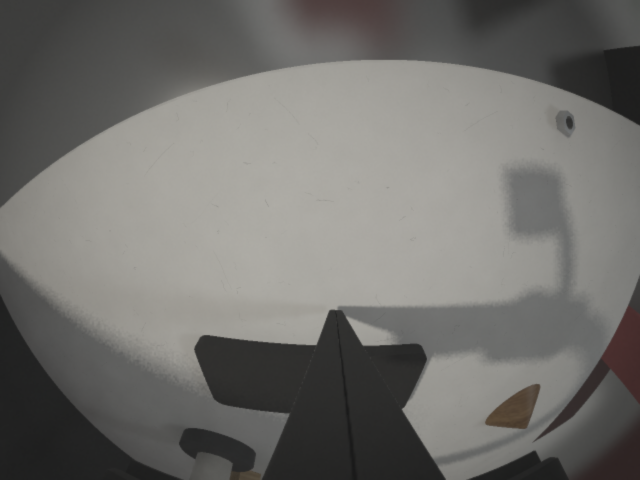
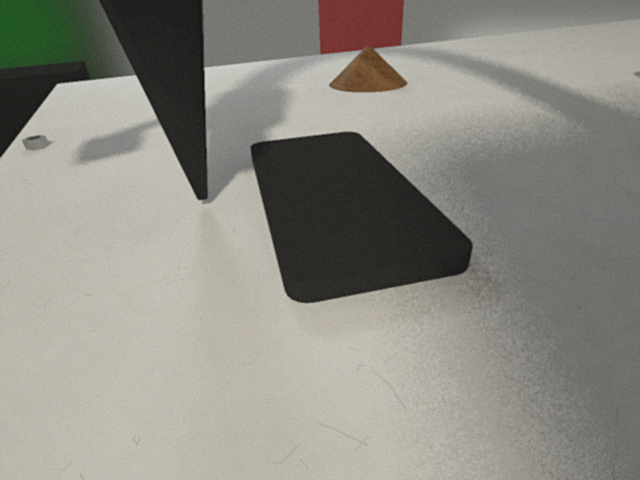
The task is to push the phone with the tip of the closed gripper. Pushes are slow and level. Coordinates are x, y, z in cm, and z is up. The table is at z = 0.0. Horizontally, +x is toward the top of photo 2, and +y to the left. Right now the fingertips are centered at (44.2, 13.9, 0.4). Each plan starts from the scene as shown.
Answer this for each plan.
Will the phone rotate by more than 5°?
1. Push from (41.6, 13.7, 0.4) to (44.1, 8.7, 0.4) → No.
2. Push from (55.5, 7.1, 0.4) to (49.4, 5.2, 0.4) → Yes.
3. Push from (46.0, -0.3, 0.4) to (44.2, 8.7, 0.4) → No.
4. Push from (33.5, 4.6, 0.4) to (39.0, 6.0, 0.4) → No.
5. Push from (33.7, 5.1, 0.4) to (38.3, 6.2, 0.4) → No.
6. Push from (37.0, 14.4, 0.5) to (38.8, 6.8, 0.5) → Yes.
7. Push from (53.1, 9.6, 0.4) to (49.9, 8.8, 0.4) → No.
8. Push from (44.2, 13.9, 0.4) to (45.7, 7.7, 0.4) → Yes.
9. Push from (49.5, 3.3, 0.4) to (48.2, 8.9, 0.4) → Yes.
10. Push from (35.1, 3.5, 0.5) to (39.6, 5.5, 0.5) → No.
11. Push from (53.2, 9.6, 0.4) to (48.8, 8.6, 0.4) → No.
